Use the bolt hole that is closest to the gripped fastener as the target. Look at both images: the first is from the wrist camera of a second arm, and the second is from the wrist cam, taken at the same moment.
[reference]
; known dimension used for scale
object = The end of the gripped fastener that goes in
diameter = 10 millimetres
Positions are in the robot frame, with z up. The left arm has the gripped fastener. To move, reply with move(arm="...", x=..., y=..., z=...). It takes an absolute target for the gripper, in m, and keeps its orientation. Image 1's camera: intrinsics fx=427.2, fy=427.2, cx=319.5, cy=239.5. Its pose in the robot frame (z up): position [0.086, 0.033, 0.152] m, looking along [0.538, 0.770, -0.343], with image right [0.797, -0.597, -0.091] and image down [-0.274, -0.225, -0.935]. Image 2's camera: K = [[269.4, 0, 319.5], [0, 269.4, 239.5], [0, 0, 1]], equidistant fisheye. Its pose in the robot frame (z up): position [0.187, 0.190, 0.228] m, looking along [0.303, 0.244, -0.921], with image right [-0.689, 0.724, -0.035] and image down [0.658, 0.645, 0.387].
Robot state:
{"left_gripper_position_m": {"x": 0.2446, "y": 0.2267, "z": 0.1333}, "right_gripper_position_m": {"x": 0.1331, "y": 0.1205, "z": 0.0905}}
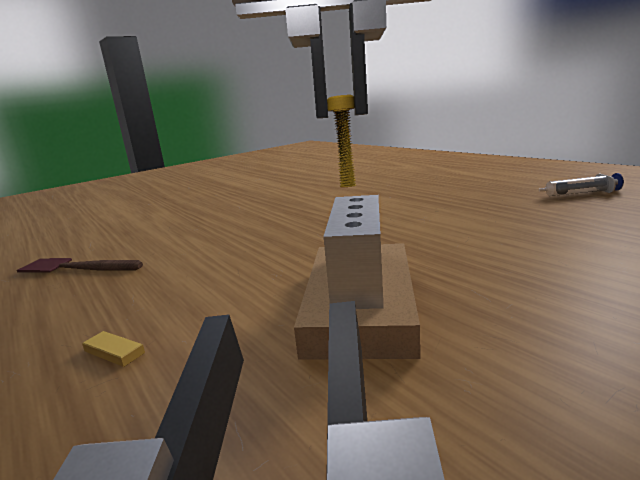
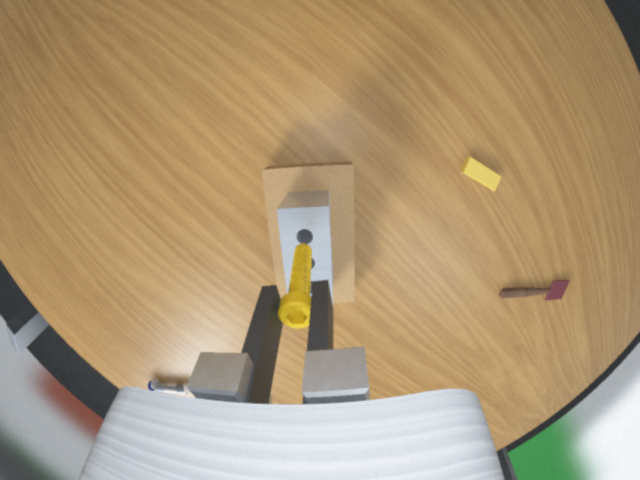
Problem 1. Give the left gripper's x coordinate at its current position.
0.2446
